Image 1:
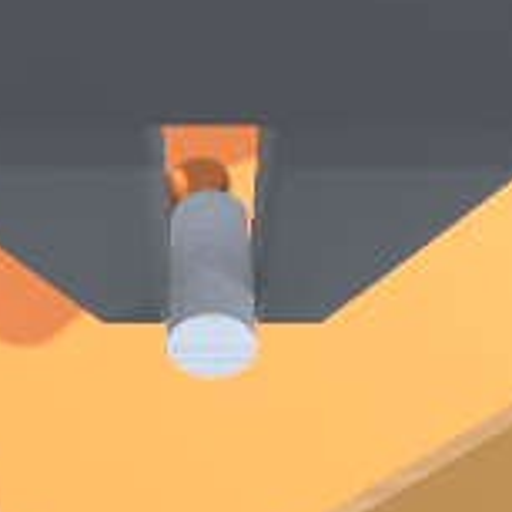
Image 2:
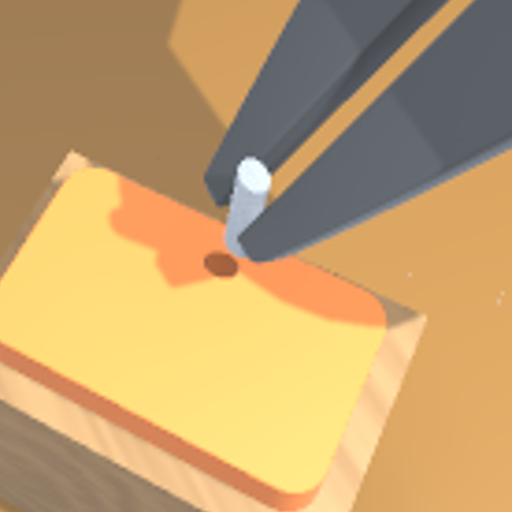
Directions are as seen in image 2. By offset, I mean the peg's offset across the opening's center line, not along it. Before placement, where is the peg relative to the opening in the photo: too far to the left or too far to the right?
It's too far to the right.
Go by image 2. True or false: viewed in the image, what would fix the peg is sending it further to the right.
False
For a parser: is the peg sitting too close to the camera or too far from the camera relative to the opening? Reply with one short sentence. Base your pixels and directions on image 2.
It is too close to the camera.
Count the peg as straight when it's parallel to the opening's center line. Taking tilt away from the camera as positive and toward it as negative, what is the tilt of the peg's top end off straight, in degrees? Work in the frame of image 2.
-5°
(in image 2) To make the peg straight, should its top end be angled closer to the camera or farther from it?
It should be angled farther from the camera.
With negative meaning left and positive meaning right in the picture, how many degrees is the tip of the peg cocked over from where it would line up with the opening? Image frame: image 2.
-2°
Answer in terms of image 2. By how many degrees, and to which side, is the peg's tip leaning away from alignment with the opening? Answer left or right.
2 degrees, left
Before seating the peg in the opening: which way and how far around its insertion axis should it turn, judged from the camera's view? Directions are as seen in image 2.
counterclockwise 35°
